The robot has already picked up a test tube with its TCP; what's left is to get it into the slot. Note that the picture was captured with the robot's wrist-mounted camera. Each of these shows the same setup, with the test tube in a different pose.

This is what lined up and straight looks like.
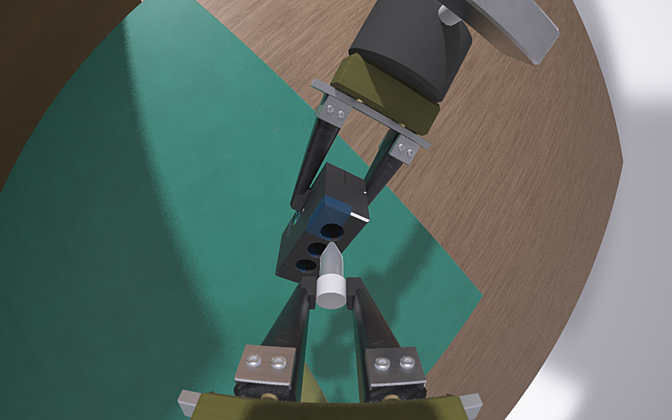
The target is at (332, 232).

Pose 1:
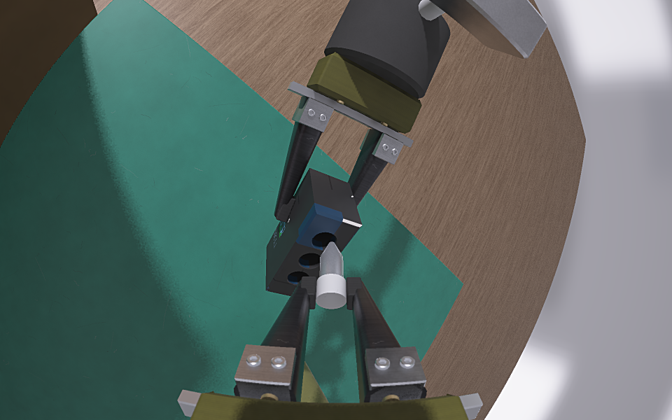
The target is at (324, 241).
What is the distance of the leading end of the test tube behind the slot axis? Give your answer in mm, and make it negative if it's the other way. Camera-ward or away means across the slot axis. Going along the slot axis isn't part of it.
2.1
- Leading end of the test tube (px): (331, 243)
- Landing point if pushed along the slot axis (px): (331, 242)

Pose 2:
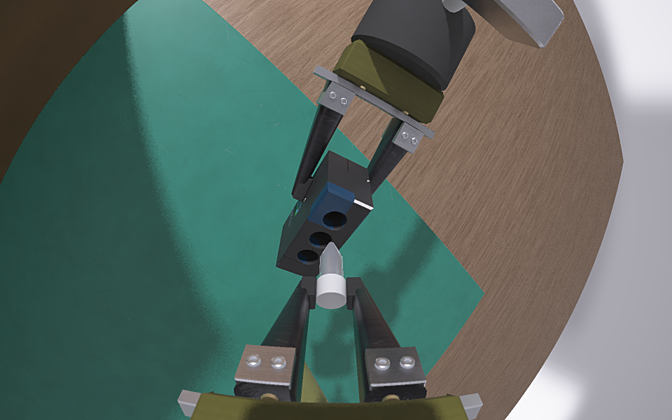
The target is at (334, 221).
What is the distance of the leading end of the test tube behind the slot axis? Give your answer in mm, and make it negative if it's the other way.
9.2
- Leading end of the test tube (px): (331, 243)
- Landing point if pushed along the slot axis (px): (331, 232)

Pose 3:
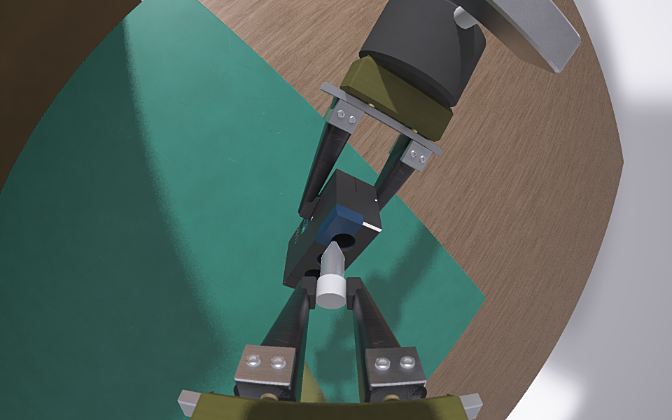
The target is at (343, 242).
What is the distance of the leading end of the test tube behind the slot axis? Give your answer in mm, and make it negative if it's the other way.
-0.7
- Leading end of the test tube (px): (334, 242)
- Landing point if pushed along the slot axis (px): (334, 241)

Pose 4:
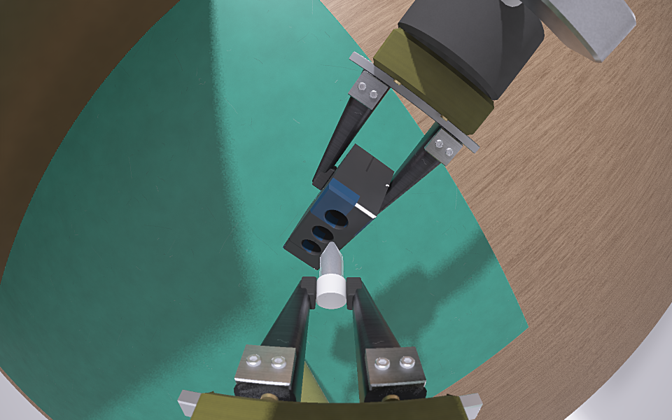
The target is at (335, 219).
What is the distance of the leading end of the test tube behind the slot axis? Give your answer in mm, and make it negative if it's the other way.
15.1
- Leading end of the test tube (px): (331, 243)
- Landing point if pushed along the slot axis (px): (335, 237)

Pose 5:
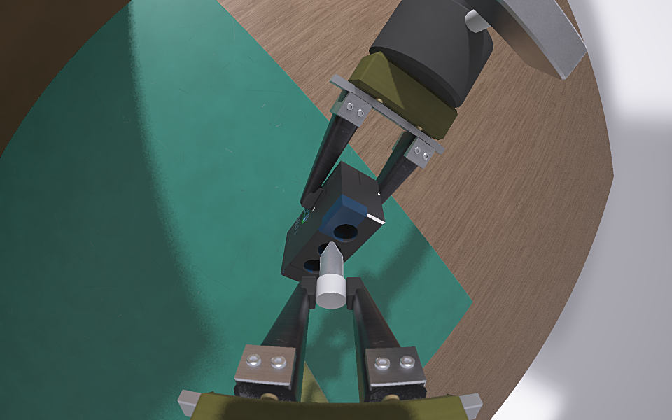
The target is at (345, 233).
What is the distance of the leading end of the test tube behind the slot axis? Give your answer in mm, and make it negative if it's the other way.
3.2
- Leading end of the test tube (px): (331, 243)
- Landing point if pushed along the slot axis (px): (331, 237)

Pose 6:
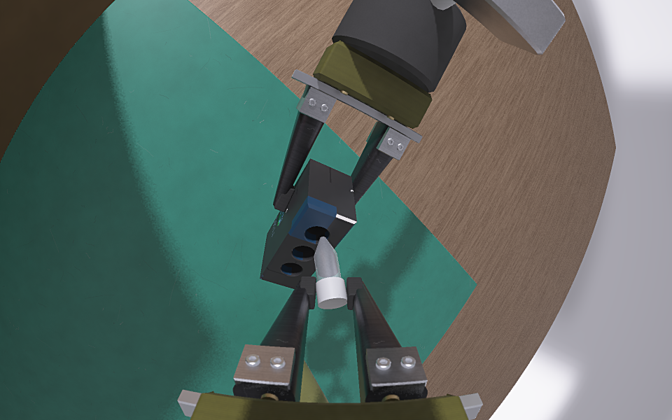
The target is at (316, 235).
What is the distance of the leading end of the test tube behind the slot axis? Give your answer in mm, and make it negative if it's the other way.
1.1
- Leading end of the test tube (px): (322, 238)
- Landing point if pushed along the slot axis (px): (322, 236)

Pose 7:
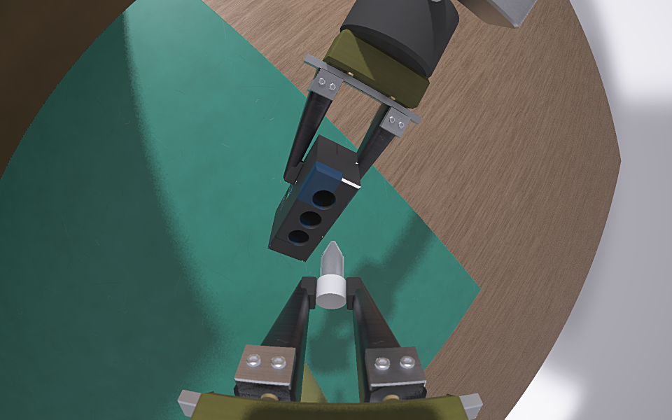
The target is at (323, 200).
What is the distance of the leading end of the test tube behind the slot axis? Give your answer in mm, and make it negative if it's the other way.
14.0
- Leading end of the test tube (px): (333, 242)
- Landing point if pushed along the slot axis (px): (333, 217)
